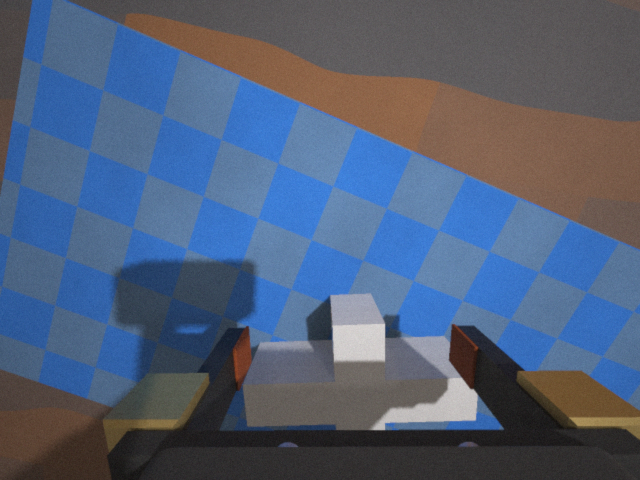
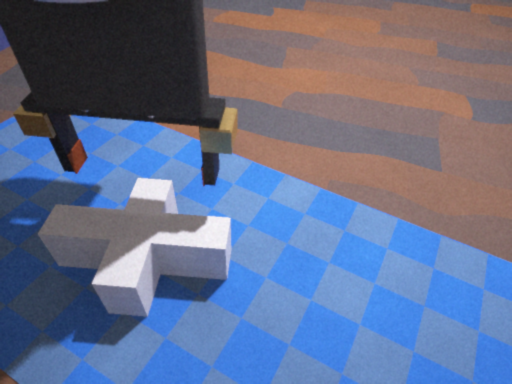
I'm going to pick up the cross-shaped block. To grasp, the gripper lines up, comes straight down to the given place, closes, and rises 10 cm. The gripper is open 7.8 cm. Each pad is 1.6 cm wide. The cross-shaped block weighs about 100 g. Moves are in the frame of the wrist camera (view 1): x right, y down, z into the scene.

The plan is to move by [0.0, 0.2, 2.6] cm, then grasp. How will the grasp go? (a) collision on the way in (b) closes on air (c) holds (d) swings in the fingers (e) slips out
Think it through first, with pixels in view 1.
Open fingertips: [265, 325] and [422, 324]
Their height above the table: 1.6 cm
Way in: clear.
The fingers overlap it by 1.7 cm from their tips.
Width at the pads: 2.2 cm
Once gripped, the pads press on it head-on.
Weight: about 100 g
Center of mass: [355, 376], 2.9 cm horizontally from the middle of where it's gripped
The pads can hold that.
Answer: c
